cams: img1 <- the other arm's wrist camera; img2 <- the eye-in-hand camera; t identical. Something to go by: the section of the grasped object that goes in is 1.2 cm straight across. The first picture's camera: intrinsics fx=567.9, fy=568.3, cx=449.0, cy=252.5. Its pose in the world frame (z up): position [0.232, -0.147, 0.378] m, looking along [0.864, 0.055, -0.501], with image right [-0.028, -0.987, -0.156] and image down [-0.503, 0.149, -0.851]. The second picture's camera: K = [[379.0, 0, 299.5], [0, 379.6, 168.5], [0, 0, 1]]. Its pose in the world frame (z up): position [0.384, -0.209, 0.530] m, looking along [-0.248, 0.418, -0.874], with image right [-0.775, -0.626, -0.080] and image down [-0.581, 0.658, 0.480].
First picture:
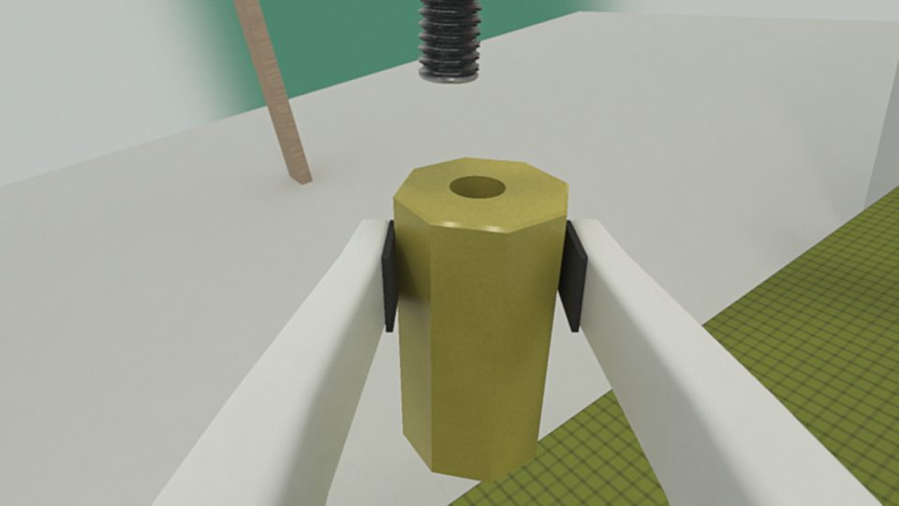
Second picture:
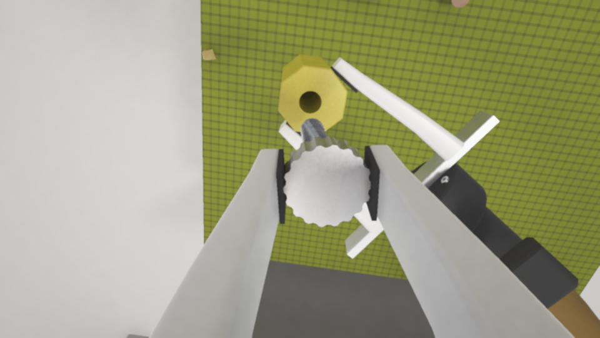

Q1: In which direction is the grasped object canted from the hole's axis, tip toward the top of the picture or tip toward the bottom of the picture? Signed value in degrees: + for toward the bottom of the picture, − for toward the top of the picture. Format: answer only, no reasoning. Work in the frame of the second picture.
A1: 1
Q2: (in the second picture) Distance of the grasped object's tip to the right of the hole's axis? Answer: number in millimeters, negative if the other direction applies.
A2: -0.3
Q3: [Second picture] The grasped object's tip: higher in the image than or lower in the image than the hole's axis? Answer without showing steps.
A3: Lower
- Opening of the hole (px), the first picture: (477, 186)
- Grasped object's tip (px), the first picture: (448, 77)
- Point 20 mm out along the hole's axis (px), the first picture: (481, 96)
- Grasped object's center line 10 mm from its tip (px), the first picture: (450, 21)
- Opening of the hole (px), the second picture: (310, 102)
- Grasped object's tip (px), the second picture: (312, 129)
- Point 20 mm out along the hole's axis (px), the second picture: (312, 110)
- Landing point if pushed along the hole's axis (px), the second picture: (309, 117)
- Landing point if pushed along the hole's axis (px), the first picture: (447, 196)
